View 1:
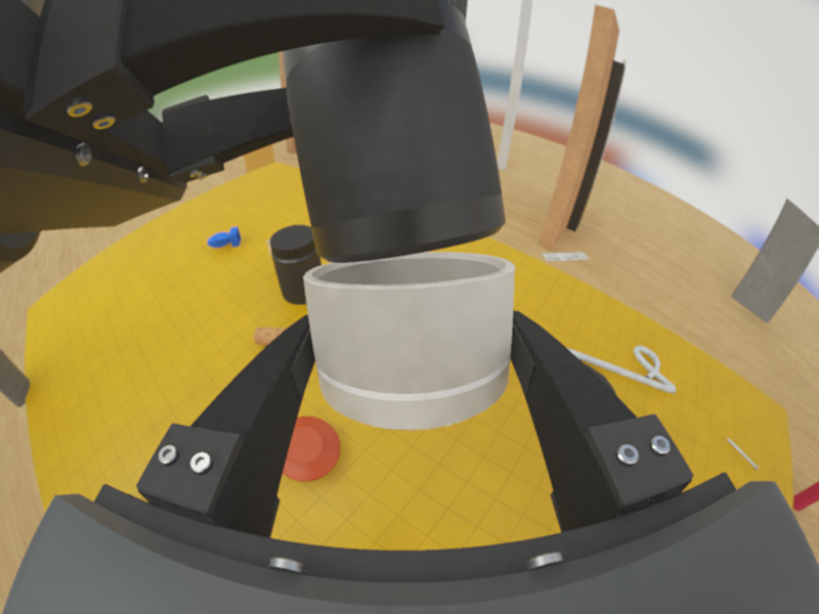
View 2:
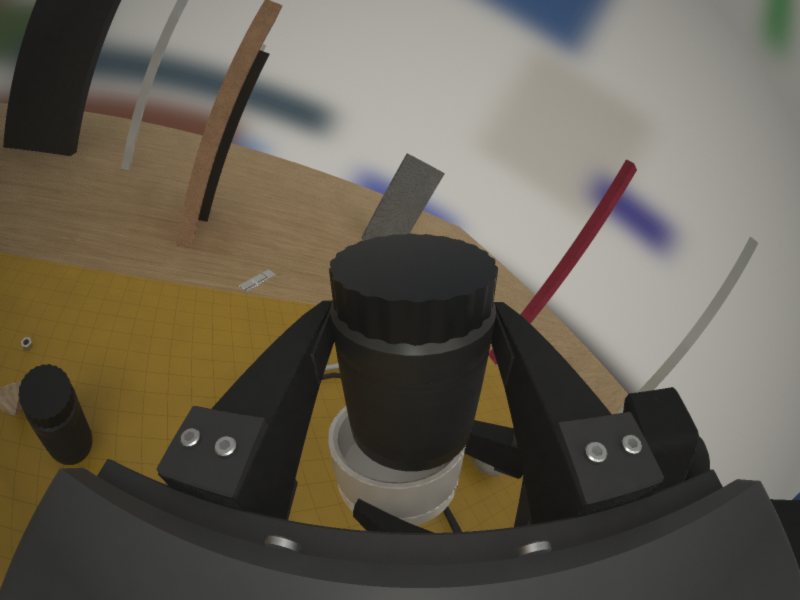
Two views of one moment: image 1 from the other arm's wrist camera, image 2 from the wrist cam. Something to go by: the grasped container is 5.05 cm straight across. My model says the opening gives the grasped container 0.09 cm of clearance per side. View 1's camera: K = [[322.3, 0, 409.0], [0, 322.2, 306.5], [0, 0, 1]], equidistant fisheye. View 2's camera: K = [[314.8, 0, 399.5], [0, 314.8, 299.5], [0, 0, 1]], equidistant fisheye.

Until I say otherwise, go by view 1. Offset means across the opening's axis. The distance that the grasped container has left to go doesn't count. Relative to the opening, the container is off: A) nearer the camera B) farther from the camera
A
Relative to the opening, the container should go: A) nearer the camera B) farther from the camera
B
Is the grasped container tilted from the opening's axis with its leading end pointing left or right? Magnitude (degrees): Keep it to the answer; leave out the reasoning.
right, 7°
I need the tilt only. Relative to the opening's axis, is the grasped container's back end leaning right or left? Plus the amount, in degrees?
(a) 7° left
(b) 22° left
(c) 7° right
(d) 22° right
a
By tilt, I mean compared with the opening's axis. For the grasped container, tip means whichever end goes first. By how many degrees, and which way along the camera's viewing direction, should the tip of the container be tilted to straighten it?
2° toward the camera
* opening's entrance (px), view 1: (408, 264)
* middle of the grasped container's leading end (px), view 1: (412, 240)
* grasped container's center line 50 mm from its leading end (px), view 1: (379, 66)
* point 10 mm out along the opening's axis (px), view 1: (406, 229)
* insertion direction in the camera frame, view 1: [0.05, 0.96, 0.28]
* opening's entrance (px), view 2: (397, 431)
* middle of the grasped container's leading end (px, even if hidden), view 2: (411, 422)
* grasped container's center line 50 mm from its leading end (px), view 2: (412, 324)
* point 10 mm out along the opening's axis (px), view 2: (396, 415)
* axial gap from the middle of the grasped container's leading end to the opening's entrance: 7.2 mm
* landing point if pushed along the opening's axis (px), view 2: (411, 433)
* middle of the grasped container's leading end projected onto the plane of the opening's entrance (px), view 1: (413, 267)
